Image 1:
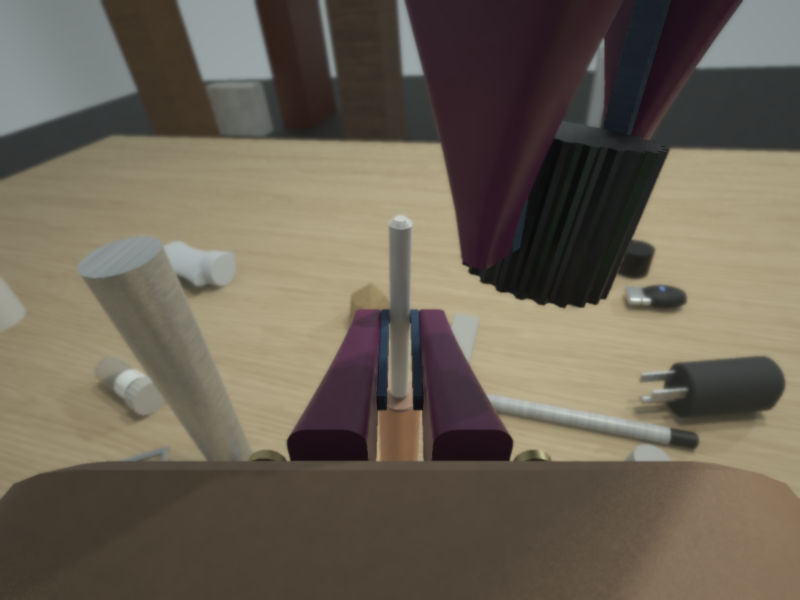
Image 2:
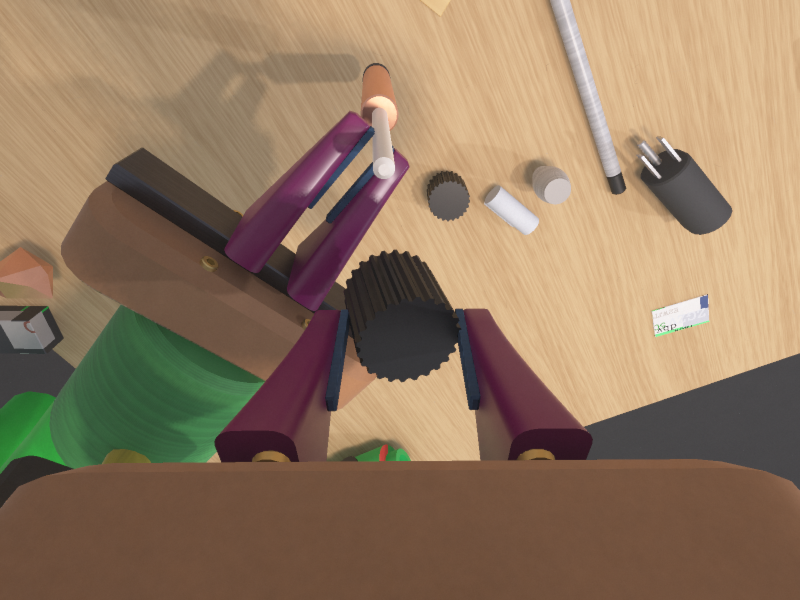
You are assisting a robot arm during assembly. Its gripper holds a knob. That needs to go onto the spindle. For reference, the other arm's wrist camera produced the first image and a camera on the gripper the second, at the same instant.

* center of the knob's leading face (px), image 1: [532, 269]
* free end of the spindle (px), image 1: [400, 218]
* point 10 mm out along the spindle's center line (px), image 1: [400, 173]
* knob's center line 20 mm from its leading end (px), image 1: [570, 148]
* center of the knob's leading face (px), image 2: [389, 290]
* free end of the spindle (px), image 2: [384, 170]
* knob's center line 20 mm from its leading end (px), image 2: [407, 335]
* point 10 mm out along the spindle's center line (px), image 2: [385, 185]
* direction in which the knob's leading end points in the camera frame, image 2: [-0.23, -0.55, 0.80]
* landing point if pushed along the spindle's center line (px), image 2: [389, 286]
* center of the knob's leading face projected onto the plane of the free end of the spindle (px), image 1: [530, 280]
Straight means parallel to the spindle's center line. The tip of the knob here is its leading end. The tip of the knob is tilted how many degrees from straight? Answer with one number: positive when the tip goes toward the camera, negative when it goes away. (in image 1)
+8°
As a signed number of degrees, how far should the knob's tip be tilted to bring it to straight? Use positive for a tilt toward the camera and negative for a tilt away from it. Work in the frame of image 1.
-8°
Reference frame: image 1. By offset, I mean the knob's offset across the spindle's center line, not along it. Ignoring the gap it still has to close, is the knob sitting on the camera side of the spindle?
Yes
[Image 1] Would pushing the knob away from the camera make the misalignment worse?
No
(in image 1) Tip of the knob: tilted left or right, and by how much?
Left by 6°
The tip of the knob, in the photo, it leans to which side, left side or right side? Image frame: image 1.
left
